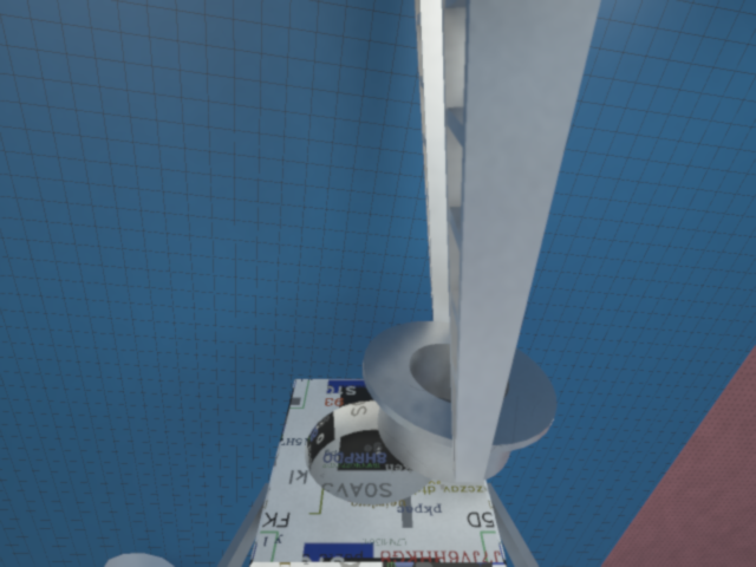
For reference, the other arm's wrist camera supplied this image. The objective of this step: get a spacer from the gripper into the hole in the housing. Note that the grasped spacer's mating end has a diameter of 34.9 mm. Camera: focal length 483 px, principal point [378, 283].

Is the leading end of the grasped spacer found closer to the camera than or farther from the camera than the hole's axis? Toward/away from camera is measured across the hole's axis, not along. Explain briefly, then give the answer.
Leading end at [443, 428], hole at [373, 446]
Gap along the axis ≈ 4.4 mm
Pushed straight in, it lands at [442, 441]
Its miss has a component of 9.4 px farther from the camera
Scale that way ≈ 2.82 px/mm
Offset = 9.4 / 2.82 = 3.3 mm
Final answer: Farther
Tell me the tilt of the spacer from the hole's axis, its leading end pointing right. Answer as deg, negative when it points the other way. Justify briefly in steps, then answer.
Leading end at [443, 428]
10 mm back along its center line: [451, 398]
If it were straight, that would be at [445, 398]
The difference has a component of 6.0 px right
At about 4.0 px/mm, that's 6.0 / 4.0 = 1.5 mm
Its tail end leans asin(1.5 / 10) = 9° that way, so its leading end points left
Final answer: -9
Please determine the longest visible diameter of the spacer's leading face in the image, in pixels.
137
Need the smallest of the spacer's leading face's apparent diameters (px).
91
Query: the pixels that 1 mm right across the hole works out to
3.8
